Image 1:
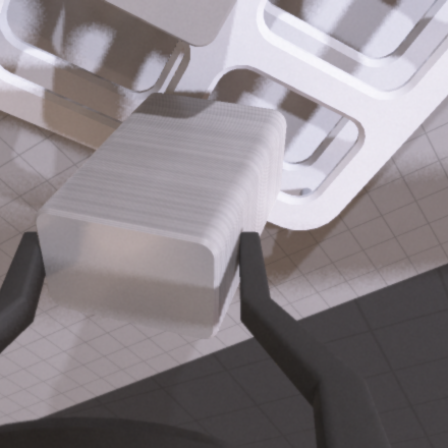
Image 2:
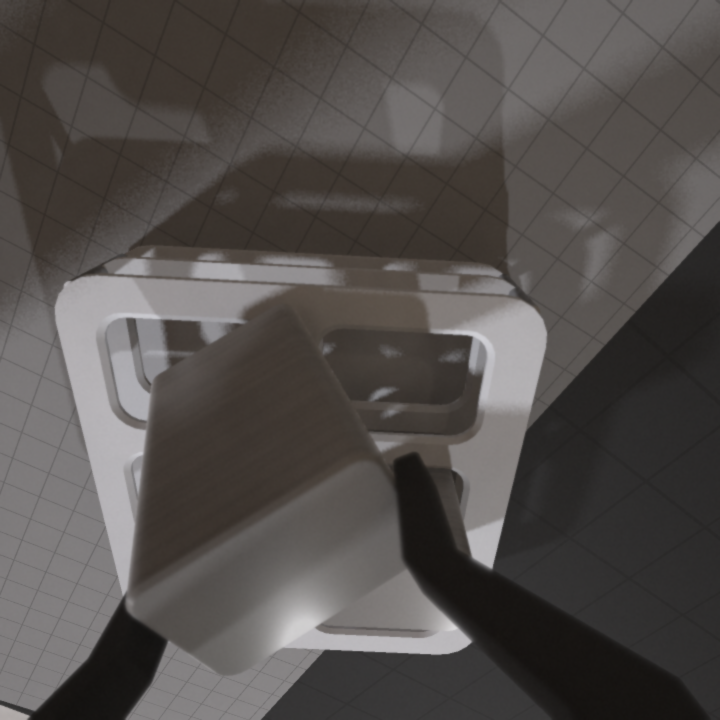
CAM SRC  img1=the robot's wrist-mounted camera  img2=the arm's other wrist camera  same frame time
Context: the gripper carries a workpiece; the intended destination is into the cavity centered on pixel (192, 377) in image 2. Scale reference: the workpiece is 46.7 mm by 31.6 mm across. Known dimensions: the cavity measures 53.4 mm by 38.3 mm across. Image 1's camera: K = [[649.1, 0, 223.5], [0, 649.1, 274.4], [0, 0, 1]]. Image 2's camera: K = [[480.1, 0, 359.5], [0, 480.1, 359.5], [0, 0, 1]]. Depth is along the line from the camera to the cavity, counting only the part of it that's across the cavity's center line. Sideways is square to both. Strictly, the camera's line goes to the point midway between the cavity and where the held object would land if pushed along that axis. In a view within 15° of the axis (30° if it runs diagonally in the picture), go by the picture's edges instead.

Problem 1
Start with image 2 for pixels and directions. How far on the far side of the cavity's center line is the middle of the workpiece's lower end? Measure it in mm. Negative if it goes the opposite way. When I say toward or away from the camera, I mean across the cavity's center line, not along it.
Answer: -14.2

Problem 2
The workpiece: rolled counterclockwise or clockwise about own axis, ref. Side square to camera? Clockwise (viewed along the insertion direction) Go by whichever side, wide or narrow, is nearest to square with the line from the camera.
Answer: Counterclockwise

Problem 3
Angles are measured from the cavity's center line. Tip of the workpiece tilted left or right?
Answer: Left

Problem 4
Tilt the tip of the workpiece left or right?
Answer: Right

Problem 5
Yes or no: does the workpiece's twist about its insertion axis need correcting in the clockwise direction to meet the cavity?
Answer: Yes

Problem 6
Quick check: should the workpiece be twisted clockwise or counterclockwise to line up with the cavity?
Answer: clockwise
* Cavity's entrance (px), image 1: (271, 141)
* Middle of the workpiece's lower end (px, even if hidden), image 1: (214, 145)
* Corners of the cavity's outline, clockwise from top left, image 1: (231, 62), (369, 131), (305, 206), (177, 150)
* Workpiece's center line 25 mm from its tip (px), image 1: (189, 182)
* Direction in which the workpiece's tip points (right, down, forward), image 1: [0.29, -0.59, 0.75]
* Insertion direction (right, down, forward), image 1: [0.00, -0.74, 0.67]
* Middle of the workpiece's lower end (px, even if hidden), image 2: (246, 378)
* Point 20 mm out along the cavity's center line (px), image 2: (169, 411)
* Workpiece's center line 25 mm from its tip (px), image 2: (257, 424)
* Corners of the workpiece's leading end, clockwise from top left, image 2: (149, 382), (286, 301), (332, 376), (210, 449)
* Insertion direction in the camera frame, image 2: [0.01, -0.44, 0.90]
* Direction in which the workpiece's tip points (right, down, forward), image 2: [-0.31, -0.43, 0.85]
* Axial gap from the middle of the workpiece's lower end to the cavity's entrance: 8.4 mm
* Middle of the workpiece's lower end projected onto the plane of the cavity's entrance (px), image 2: (252, 366)
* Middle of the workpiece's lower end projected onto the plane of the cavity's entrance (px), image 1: (214, 130)
